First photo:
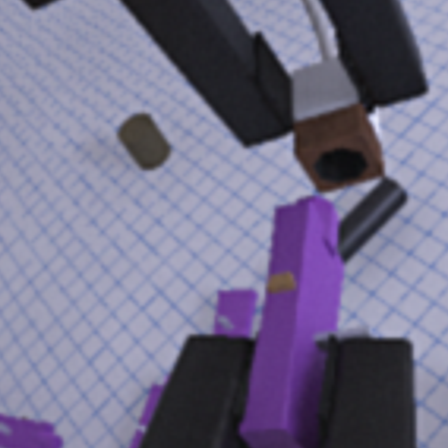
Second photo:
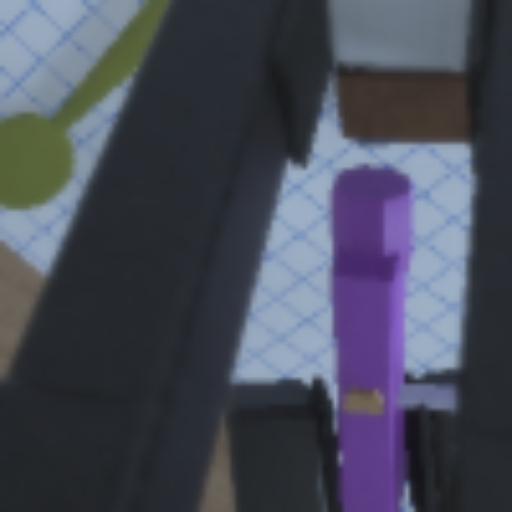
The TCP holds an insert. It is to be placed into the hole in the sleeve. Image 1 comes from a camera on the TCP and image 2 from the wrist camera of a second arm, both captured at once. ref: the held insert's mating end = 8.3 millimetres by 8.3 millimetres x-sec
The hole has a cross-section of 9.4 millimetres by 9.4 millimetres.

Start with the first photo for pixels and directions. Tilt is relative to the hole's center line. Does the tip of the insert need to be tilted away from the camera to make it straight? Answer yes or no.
no

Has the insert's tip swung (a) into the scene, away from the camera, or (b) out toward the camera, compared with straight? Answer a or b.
a

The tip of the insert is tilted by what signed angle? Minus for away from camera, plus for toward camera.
-9°

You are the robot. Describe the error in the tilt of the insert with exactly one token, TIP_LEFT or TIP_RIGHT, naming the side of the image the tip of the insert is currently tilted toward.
TIP_RIGHT

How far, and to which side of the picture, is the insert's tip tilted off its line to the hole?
7° to the right

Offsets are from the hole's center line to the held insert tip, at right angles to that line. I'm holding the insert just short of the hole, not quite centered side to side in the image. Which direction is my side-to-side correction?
Rightward.

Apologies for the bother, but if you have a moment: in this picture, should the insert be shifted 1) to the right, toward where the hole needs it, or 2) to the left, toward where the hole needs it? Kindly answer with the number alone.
1

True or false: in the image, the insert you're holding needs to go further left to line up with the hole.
False
